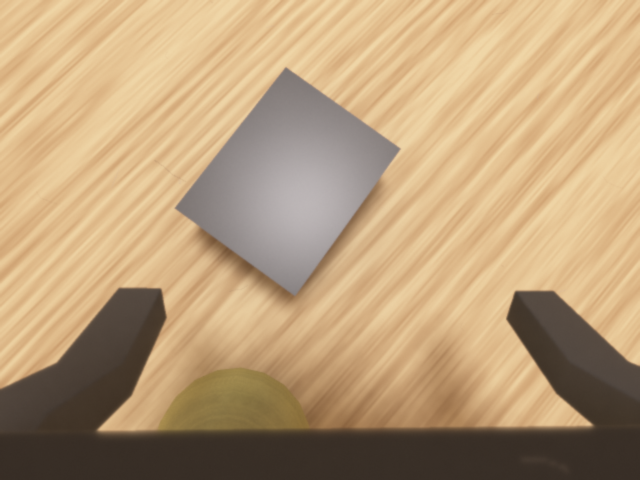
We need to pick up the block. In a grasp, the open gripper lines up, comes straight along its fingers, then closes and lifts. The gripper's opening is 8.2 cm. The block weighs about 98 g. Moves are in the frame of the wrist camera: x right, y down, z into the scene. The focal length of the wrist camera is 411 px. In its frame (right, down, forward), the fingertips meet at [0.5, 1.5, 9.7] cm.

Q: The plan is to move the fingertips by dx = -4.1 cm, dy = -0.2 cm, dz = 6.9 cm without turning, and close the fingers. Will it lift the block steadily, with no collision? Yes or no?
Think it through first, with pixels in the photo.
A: Open fingertips: [126, 271] and [331, 273]
Their height above the table: 0.5 cm
Way in: clear.
The fingers overlap it by 2.1 cm from their tips.
They meet a corner or a slope.
That's too steep for friction to hold.
Answer: No

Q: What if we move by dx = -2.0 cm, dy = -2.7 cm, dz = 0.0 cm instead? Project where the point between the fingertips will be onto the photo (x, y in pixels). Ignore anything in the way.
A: [255, 190]

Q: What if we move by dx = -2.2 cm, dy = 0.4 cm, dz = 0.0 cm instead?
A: [248, 320]

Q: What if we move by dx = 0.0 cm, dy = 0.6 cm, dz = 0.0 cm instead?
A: [340, 330]

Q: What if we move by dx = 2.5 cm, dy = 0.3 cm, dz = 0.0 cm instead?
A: [445, 316]
